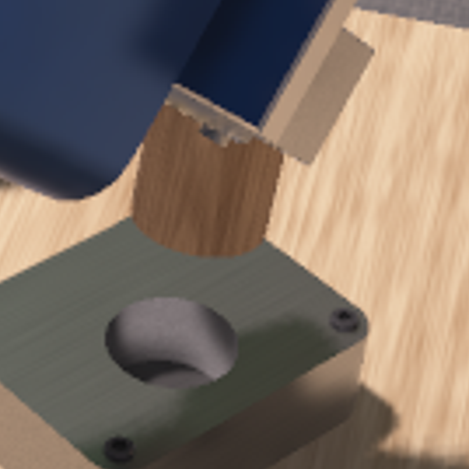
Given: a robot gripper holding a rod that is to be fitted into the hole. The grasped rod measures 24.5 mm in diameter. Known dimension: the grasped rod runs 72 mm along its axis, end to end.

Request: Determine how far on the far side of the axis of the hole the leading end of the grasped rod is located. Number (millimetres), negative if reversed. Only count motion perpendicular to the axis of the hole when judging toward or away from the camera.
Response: -3.6
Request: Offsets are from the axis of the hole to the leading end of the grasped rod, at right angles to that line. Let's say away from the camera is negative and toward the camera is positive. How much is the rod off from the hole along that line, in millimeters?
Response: +3.6 mm
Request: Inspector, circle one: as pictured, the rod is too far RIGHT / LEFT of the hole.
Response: Right
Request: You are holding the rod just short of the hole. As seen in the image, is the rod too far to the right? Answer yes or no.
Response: Yes
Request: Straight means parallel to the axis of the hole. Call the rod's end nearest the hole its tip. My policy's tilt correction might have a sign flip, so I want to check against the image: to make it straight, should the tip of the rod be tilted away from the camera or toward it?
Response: The tip should be tilted away from the camera.
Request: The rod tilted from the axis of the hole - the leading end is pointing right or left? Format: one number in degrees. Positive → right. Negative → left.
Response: -5
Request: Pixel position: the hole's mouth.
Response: (171, 341)
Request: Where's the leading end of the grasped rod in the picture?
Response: (198, 218)
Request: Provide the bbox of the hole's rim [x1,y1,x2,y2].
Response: [105, 297, 238, 388]
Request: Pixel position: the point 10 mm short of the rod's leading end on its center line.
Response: (208, 170)
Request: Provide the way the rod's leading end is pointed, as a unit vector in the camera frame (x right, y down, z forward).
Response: [-0.15, 0.82, 0.55]
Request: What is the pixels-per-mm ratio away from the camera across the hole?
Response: 3.6
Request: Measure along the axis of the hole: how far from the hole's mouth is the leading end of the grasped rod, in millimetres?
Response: 33.1 mm
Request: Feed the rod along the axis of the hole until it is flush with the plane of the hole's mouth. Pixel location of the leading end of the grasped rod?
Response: (182, 356)
